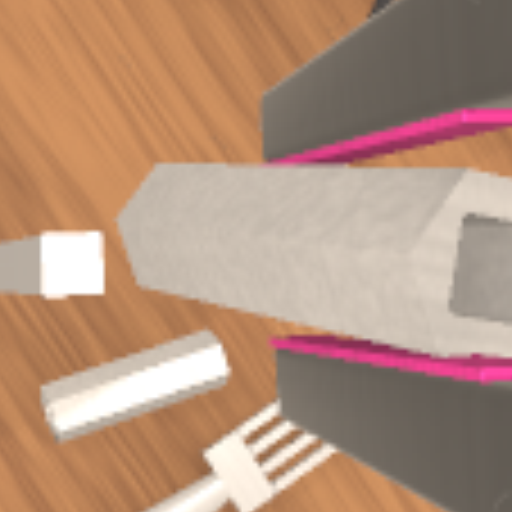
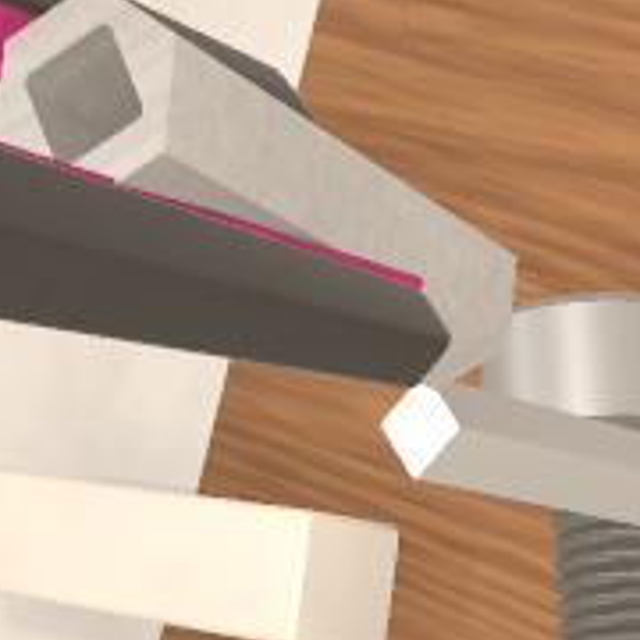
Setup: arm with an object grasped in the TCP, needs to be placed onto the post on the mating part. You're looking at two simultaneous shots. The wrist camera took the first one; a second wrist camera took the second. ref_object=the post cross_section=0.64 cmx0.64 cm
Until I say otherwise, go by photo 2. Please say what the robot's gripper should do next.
Tilt the object's back end 7° down in the image and 12° away from the camera, pivoting on its leading end. Roll it 11° counterclockwise, as seen from its back end. Shift the object 10 mm down in the image and 3 mm away from the camera. Then slide it straight on.
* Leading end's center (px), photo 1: [177, 229]
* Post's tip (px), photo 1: [72, 264]
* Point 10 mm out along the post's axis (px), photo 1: [92, 262]
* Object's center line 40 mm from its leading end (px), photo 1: [452, 264]
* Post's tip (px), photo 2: [419, 426]
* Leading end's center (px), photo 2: [445, 303]
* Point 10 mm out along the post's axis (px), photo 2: [330, 404]
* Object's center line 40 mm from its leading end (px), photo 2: [125, 120]
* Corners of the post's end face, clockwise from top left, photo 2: [425, 371], [460, 427], [414, 480], [380, 424]
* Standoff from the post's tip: 4 mm
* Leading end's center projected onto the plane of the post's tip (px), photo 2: [477, 313]
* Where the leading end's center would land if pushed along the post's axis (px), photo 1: [167, 230]
